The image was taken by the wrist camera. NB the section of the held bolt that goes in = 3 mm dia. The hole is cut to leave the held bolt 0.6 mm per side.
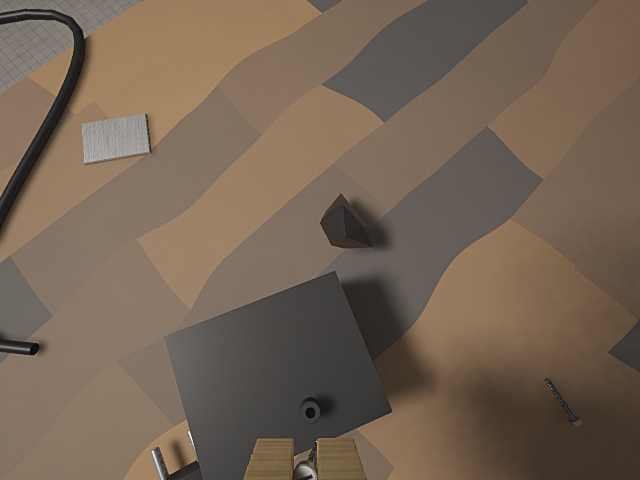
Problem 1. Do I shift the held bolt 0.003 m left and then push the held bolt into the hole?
No. Swing the held bolt's rear end 10° right, pivoting on its tip. Then make that move, and guide it straight in.
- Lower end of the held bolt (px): (321, 443)
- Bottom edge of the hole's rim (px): (310, 418)
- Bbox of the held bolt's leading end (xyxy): [316, 437, 326, 448]
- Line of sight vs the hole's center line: 11°
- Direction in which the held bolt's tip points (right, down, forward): [0.14, 0.26, 0.96]
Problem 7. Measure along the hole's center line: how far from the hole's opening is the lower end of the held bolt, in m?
Unclear from nearly end-on: probably 0.028 to 0.045 m. A side view would settle it.
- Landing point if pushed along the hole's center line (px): (317, 412)
